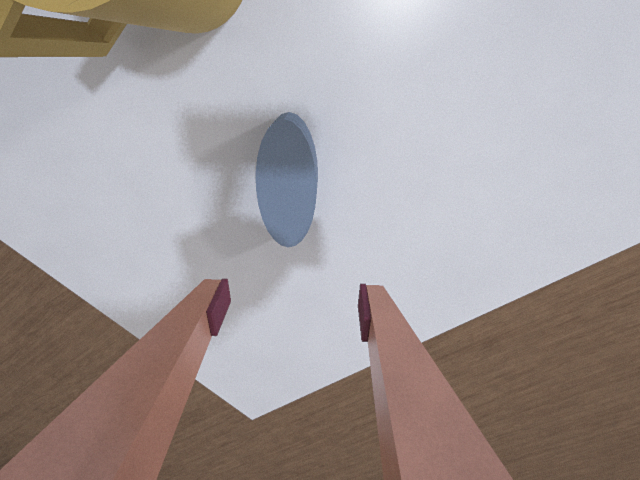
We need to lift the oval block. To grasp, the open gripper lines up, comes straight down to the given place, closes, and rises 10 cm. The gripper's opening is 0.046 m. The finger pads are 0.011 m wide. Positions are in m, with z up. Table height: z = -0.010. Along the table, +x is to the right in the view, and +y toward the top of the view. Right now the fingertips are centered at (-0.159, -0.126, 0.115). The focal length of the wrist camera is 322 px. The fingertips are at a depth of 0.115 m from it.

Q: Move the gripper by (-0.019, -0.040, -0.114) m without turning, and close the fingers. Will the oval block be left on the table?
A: Yes

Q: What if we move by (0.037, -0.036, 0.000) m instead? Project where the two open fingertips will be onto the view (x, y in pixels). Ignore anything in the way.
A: (332, 360) and (444, 365)

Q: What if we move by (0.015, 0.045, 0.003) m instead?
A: (258, 168) and (423, 174)
